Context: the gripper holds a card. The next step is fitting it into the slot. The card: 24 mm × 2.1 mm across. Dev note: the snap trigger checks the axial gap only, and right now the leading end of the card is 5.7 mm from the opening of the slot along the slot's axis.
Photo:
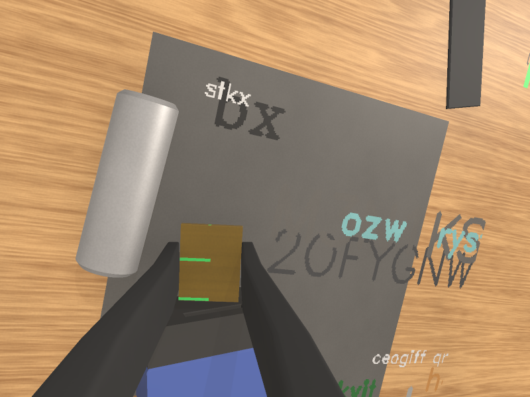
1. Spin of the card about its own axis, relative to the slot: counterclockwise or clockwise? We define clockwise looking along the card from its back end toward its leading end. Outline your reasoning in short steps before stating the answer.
Across its leading end, its midline runs from (178, 299) to (238, 301)
Matched to the slot, that would run from (179, 304) to (236, 296)
So it's rolled about 20° clockwise
Answer: Clockwise

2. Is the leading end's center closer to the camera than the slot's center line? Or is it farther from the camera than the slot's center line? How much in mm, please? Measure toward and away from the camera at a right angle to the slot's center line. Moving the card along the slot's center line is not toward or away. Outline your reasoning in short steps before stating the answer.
Leading end at (208, 300), slot at (214, 310)
Gap along the axis ≈ 5.7 mm
Pushed straight in, it lands at (208, 313)
Its miss has a component of 3.3 px closer to the camera
Scale that way ≈ 1.04 px/mm
Offset = 3.3 / 1.04 = 3.2 mm
Answer: Closer, 3.2 mm

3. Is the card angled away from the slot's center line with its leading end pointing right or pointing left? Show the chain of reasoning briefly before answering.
Leading end at (208, 300)
30 mm back along its center line: (211, 229)
If it were straight, that would be at (208, 228)
The difference has a component of 3.1 px right
At about 2.57 px/mm, that's 3.1 / 2.57 = 1.2 mm
Its back end leans asin(1.2 / 30) = 2° that way, so its leading end points left
Answer: Left

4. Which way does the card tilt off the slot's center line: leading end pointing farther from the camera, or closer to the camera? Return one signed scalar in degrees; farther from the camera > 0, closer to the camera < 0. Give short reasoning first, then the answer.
If it were straight, the card would be seen about 67° from end-on
It's seen about 65° from end-on
Its back end leans 67 - 65 = 2° closer to the camera, so its leading end points farther from the camera
Answer: +2

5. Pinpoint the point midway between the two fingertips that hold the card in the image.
(210, 264)

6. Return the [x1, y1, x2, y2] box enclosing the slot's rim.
[184, 304, 243, 316]

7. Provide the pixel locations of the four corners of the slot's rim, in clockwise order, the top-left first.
(184, 313), (241, 304), (243, 307), (186, 316)

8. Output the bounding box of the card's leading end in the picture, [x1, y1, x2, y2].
[178, 298, 238, 302]

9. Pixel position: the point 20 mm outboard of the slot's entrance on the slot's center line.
(214, 264)

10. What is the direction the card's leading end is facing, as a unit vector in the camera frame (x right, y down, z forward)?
[-0.07, 0.97, 0.22]

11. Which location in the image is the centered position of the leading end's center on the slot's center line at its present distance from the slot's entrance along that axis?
(214, 297)
